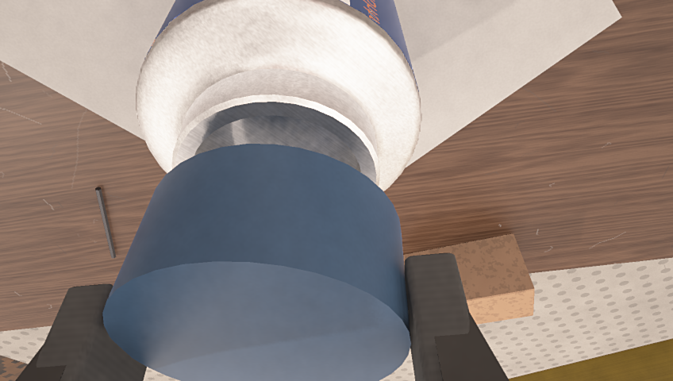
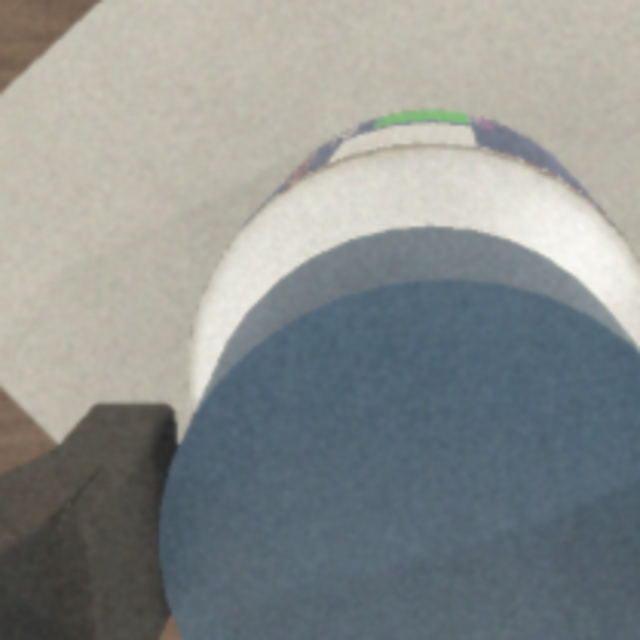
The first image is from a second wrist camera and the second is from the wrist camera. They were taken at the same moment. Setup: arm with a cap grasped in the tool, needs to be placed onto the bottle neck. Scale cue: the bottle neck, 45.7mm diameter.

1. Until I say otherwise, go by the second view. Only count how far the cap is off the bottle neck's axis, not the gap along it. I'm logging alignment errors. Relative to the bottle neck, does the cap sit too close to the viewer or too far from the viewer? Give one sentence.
It sits too close to the viewer.
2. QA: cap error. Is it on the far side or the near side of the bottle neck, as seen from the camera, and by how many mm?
Near side, 3.8 mm
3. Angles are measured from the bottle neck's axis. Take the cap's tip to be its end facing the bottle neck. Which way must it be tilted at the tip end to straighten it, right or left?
right
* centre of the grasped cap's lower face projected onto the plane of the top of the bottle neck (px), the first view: (280, 195)
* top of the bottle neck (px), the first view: (277, 184)
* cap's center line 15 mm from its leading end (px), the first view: (267, 300)
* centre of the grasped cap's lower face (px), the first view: (277, 236)
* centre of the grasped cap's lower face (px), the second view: (428, 446)
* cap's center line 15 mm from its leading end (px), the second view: (436, 506)
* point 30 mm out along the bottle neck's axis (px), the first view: (266, 306)
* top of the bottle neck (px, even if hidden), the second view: (428, 437)
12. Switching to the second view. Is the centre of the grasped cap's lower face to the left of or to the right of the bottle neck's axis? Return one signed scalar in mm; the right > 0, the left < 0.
0.0
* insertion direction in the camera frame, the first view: [-0.03, -0.72, 0.69]
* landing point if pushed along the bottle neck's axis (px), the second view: (429, 409)
